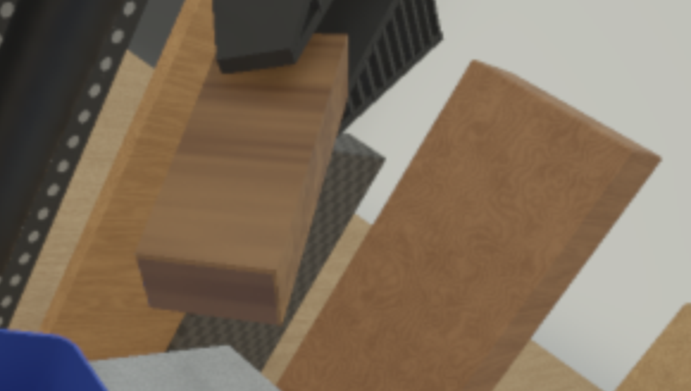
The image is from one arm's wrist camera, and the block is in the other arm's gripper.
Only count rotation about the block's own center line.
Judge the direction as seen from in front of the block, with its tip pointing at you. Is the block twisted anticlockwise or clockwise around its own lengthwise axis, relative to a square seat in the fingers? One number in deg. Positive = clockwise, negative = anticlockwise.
12

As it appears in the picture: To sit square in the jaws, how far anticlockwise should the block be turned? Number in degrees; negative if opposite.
12

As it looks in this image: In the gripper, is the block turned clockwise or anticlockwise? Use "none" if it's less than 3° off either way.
clockwise
